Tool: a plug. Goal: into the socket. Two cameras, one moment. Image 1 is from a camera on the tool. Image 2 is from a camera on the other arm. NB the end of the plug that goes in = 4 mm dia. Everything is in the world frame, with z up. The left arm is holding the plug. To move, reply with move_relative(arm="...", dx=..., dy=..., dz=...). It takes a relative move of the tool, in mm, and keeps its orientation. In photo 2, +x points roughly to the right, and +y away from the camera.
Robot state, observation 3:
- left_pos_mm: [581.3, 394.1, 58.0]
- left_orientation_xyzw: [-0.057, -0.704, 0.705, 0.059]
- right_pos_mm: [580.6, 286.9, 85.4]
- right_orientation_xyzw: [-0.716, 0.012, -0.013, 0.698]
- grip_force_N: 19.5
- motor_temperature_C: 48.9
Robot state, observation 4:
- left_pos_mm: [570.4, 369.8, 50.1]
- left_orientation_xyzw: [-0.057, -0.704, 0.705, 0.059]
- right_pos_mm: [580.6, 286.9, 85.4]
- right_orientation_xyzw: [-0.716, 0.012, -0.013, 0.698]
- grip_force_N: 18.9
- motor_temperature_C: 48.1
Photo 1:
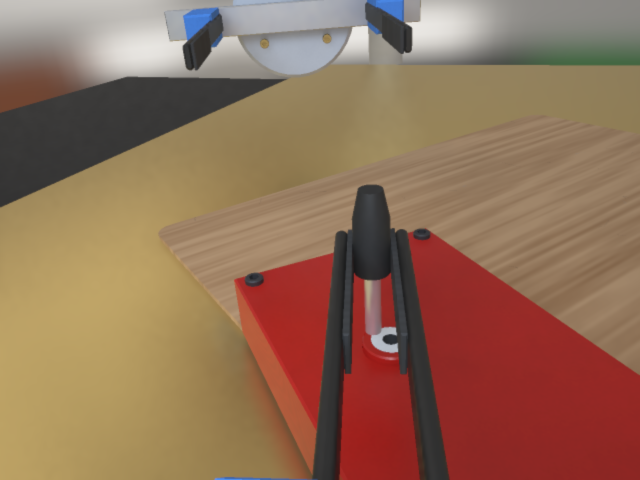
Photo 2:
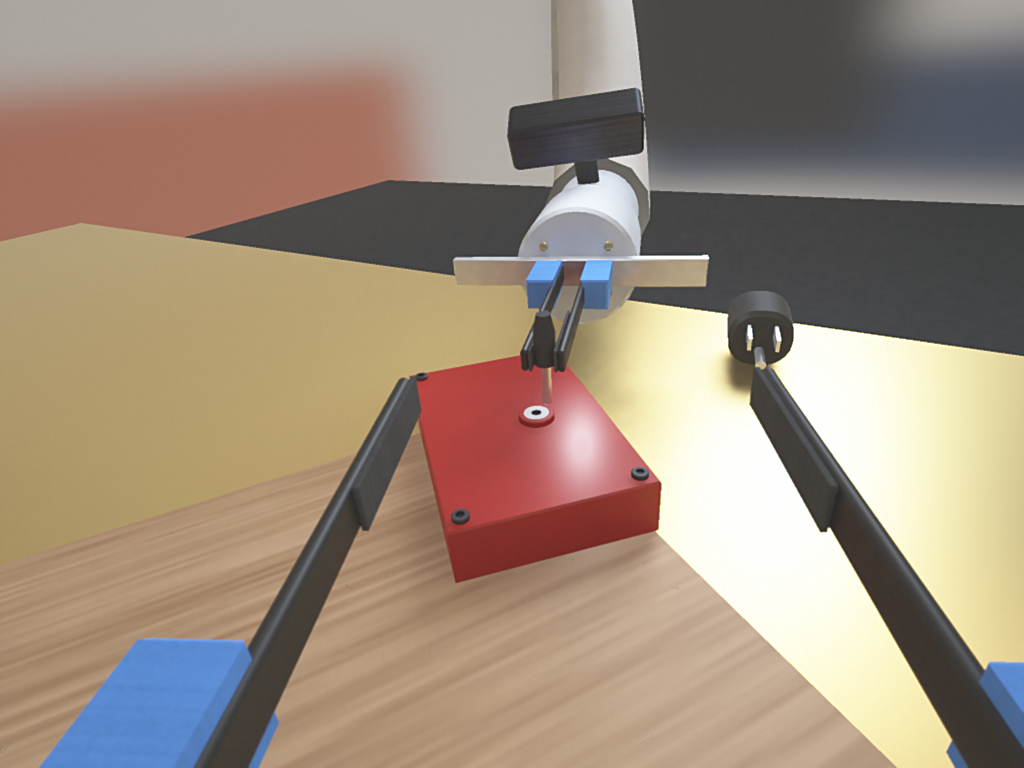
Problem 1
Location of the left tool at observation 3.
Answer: [581.3, 394.1, 58.0]
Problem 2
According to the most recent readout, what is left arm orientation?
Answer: [-0.057, -0.704, 0.705, 0.059]
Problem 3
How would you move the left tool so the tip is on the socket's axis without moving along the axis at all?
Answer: move_relative(arm="left", dx=-4.6, dy=-1.1, dz=0.0)
